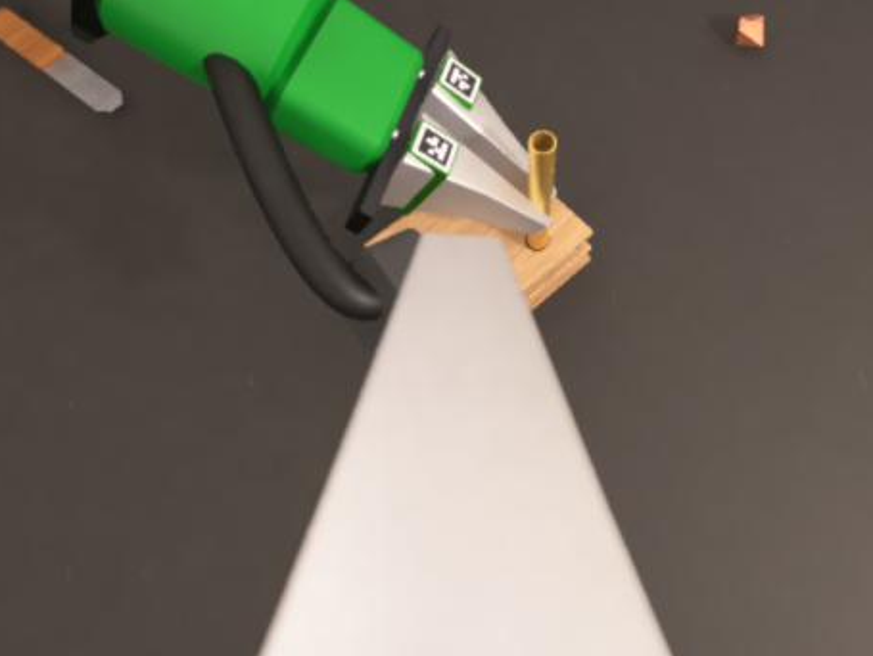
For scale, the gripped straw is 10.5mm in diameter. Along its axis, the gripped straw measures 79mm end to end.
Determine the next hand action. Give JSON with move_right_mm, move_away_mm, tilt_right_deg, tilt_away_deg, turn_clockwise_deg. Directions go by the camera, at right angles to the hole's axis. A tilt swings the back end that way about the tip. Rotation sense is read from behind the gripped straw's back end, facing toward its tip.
{"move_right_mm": -0.4, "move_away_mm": 2.6, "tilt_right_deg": -4, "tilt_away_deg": 2, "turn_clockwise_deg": 0}
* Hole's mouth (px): (536, 239)
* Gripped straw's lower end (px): (537, 239)
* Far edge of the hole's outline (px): (536, 228)
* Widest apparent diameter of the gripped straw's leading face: 21 px
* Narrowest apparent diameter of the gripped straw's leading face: 18 px
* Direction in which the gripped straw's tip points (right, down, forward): [-0.04, 0.36, 0.93]
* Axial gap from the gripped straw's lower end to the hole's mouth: 4.5 mm
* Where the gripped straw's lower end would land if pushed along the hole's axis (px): (538, 244)
